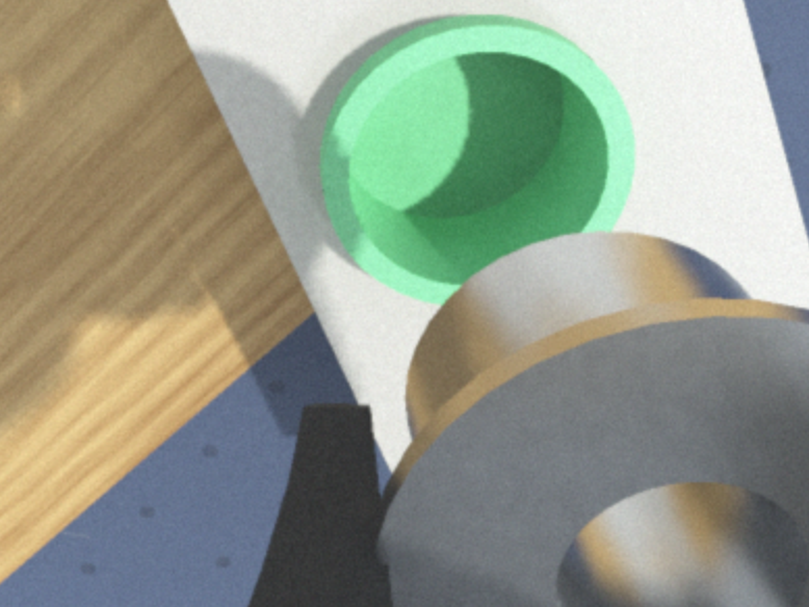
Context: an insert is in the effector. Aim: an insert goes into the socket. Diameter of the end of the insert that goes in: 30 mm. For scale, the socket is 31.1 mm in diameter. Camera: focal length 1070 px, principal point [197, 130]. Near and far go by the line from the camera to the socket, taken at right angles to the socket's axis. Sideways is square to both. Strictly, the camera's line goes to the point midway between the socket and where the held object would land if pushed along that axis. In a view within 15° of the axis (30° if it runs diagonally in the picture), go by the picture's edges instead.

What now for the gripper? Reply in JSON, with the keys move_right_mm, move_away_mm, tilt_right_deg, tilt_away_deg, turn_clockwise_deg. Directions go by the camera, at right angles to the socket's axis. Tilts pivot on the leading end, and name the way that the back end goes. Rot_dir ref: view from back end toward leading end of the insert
{"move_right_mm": 0.2, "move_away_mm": 0.1, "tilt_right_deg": 0, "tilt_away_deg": 0, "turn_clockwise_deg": 0}
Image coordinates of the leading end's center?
[585, 390]
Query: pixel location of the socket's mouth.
[477, 173]
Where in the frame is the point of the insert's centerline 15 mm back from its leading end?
[650, 519]
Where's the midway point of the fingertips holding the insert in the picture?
[614, 427]
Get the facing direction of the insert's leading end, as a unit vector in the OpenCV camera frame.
[0.03, -0.38, 0.92]
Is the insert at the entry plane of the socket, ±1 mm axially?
No
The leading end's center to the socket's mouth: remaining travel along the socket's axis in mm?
43.3 mm
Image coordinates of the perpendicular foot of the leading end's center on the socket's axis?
[588, 390]
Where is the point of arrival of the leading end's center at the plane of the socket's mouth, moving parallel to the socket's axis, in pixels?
[476, 174]
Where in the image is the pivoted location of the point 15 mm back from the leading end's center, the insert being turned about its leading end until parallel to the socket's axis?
[650, 519]
